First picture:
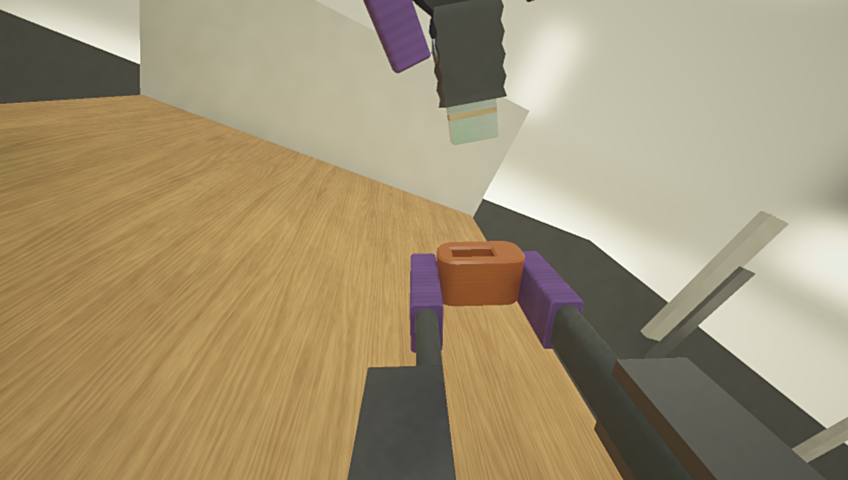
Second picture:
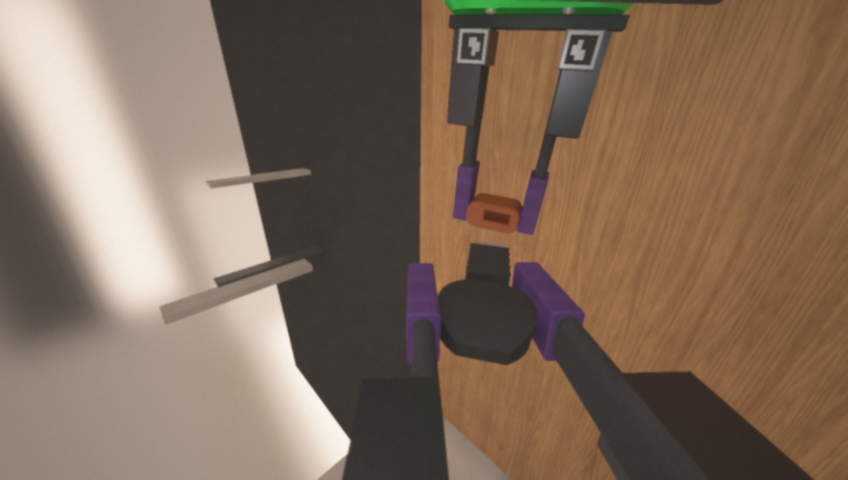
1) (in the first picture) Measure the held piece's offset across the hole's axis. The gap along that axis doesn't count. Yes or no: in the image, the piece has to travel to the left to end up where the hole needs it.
No
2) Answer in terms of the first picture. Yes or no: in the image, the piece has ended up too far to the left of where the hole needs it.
Yes
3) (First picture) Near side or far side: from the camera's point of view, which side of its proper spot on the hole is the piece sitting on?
Near side
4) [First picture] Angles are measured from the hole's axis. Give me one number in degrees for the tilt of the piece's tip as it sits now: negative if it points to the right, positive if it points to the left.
-9°
